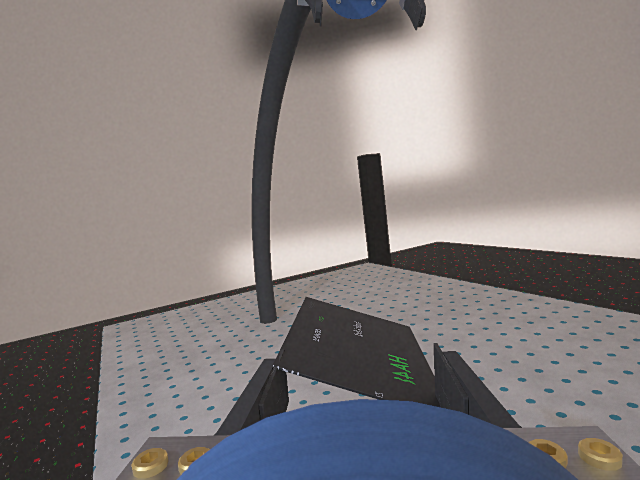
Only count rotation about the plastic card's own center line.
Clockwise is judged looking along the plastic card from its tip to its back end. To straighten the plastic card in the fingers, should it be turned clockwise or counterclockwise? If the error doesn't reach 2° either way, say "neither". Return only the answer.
clockwise

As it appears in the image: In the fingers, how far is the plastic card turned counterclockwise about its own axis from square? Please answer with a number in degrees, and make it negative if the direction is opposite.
-19

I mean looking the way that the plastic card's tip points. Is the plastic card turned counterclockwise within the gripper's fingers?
no

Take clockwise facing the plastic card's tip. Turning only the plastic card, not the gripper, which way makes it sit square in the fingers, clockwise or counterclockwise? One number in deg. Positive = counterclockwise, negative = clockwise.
-19
